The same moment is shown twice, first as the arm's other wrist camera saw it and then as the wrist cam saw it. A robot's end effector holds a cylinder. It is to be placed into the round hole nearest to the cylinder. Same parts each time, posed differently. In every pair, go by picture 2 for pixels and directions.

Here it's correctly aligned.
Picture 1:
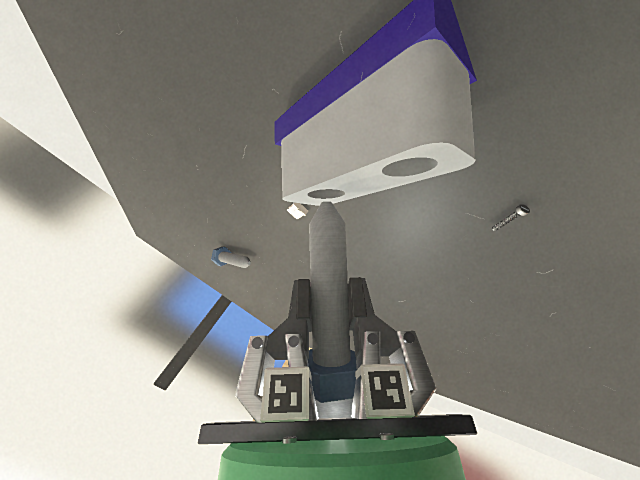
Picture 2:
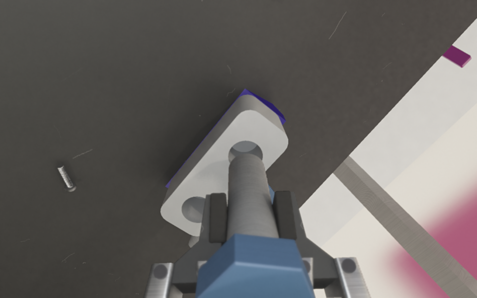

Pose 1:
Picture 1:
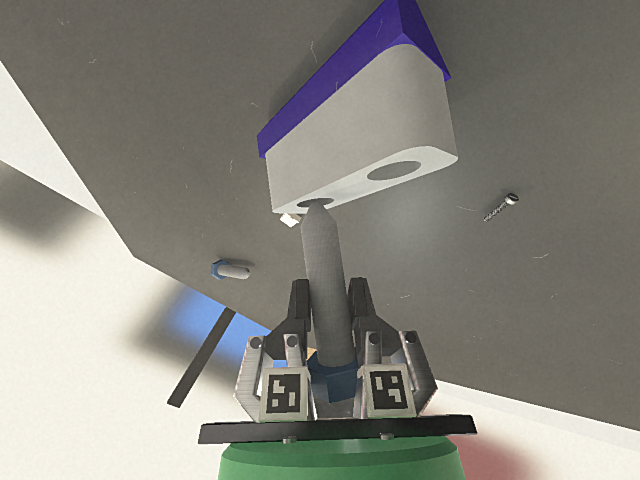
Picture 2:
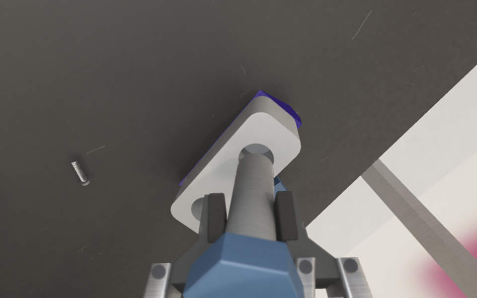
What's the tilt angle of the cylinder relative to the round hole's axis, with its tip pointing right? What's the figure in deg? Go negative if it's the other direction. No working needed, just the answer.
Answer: 0
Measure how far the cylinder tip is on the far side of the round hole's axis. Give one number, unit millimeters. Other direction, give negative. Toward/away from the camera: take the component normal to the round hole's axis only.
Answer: 0
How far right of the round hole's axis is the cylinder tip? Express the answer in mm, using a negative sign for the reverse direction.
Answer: 0
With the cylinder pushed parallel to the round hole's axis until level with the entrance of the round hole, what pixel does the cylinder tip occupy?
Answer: (256, 159)
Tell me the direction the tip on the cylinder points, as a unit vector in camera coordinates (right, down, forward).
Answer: [0.09, -0.41, 0.91]

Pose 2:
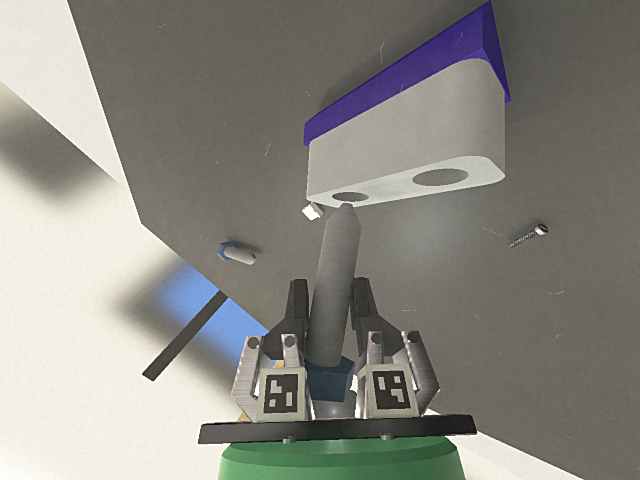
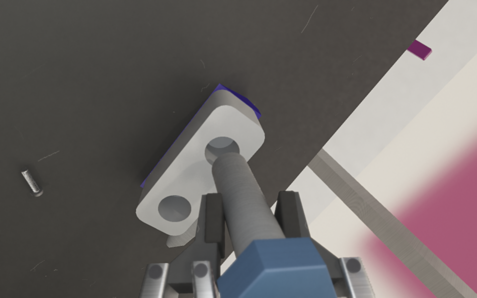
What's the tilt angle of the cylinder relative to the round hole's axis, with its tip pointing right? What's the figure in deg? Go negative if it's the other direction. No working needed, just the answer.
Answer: -7
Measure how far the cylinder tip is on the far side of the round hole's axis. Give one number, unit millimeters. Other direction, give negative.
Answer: 2
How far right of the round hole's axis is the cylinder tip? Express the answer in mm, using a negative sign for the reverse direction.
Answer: 1
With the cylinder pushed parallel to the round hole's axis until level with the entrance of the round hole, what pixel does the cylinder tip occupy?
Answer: (225, 154)
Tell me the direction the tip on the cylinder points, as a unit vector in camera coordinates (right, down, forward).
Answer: [-0.22, -0.43, 0.87]

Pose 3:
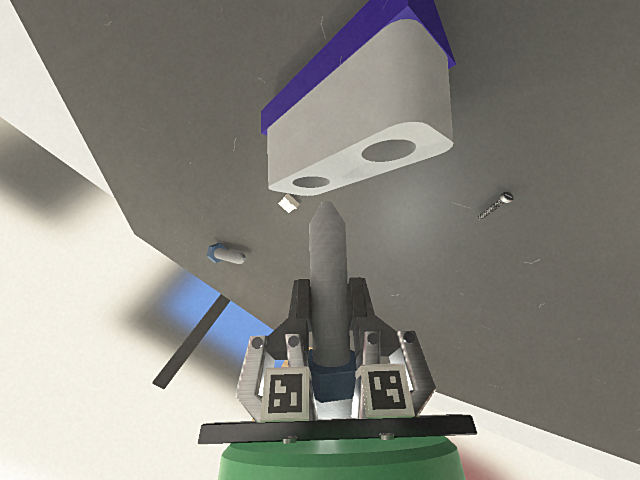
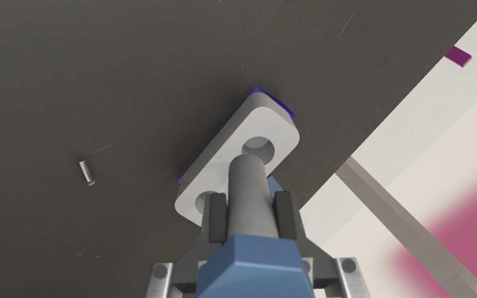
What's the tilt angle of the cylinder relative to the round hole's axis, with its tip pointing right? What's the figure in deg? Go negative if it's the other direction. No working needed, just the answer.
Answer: 0
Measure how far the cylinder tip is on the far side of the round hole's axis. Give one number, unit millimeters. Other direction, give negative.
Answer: -1
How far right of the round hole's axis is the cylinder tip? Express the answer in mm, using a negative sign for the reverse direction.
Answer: -8
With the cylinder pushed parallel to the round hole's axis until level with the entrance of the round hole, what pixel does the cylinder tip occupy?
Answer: (245, 151)
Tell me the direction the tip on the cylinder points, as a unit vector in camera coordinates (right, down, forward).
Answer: [-0.02, -0.41, 0.91]

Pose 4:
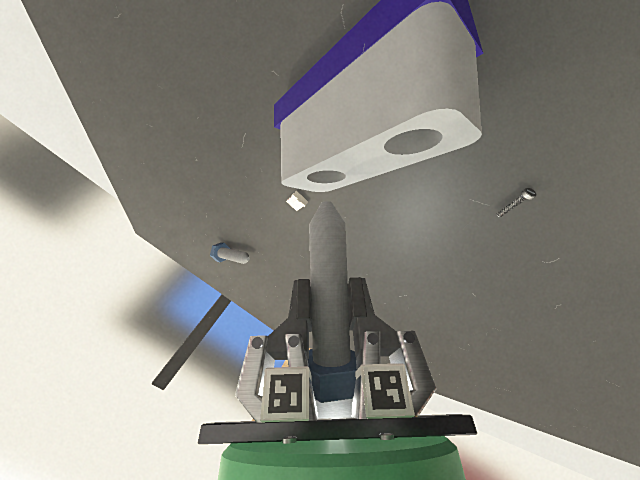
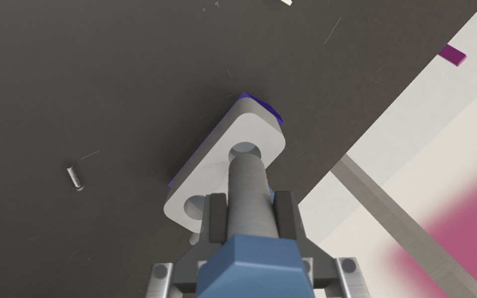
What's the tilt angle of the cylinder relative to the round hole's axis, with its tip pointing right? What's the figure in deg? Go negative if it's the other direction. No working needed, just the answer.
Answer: 0
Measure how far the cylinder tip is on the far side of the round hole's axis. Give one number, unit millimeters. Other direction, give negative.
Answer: -4
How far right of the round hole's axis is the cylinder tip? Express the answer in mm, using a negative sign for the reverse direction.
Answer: 0
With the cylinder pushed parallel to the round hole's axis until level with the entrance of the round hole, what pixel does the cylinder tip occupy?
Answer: (244, 150)
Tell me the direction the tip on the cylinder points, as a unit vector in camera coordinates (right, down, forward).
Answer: [-0.02, -0.41, 0.91]

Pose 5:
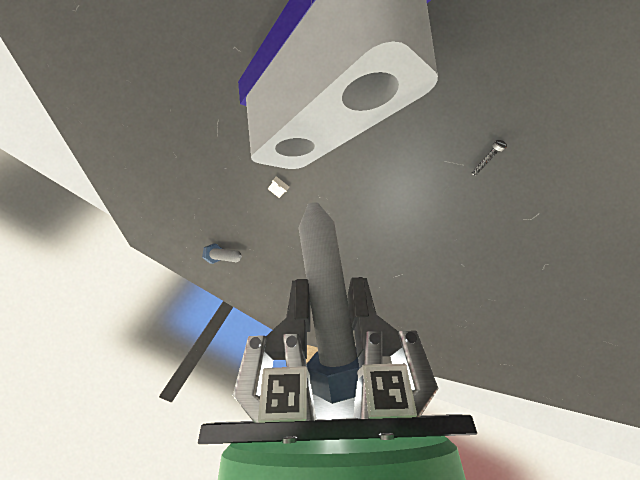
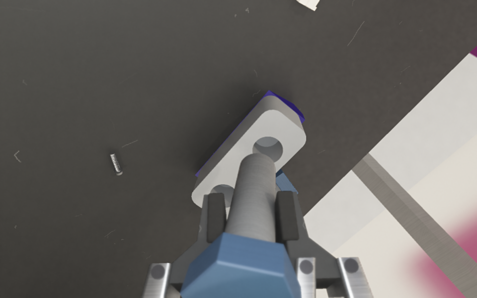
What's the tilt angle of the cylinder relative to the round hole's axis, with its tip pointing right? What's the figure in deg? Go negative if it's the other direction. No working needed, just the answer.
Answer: 3
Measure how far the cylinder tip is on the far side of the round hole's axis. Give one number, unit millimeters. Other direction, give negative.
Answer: -8
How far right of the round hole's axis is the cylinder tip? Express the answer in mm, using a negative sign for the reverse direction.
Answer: -6
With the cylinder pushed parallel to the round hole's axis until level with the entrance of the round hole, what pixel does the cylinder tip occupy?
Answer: (258, 139)
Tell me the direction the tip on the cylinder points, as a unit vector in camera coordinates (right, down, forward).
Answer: [0.11, -0.42, 0.90]
